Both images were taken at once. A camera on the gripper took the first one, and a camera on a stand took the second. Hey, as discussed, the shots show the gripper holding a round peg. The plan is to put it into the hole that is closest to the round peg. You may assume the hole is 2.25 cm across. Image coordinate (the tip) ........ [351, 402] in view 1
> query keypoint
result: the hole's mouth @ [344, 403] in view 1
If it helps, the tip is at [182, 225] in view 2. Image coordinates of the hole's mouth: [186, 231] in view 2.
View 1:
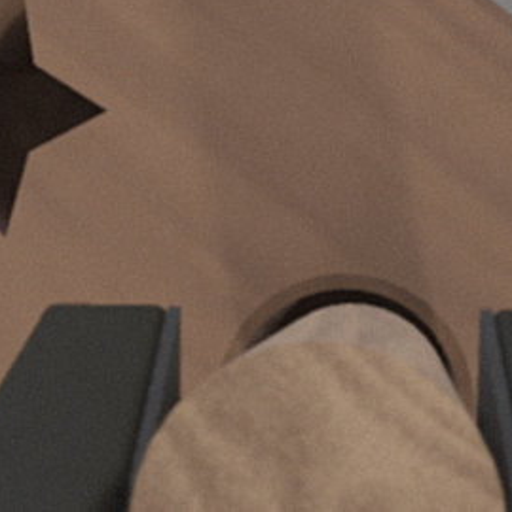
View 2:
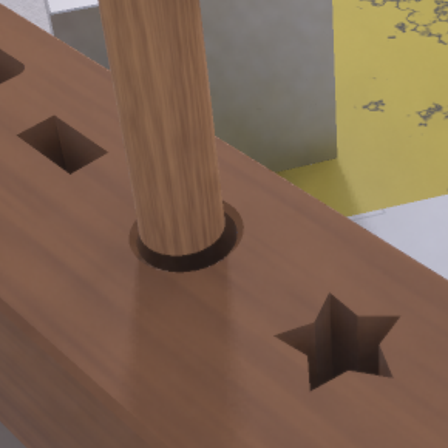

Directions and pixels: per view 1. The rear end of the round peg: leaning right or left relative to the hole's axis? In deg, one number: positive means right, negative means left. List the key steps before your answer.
Tip at [351, 402]
50 mm back along its center line: [339, 449]
If it were straight, that would be at [339, 449]
The difference has a component of 0.6 px left
At about 13.79 px/mm, that's 0.6 / 13.79 = 0.0 mm
Its rear end leans asin(0.0 / 50) = 0° that way
Answer: 0

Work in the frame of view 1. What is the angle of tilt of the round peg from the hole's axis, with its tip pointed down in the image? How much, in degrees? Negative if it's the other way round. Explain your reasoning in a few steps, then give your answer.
Tip at [351, 402]
50 mm back along its center line: [339, 449]
If it were straight, that would be at [339, 449]
The difference has a component of 0.1 px up in the image
At about 14.02 px/mm, that's 0.1 / 14.02 = 0.0 mm
Its rear end leans asin(0.0 / 50) = 0° that way
Answer: 0
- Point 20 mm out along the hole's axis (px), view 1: [339, 419]
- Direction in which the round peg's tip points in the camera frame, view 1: [0.01, 0.13, 0.99]
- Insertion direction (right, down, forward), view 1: [0.01, 0.13, 0.99]
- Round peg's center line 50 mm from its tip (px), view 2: [154, 35]
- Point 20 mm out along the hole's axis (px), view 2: [176, 162]
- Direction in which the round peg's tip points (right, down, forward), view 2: [0.02, 0.80, 0.60]
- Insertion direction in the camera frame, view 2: [0.02, 0.80, 0.60]
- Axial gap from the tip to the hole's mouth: 2.0 mm
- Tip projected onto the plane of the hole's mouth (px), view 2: [183, 232]
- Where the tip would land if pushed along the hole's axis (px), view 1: [352, 401]

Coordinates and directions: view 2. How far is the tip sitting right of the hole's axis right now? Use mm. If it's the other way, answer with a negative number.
-0.8
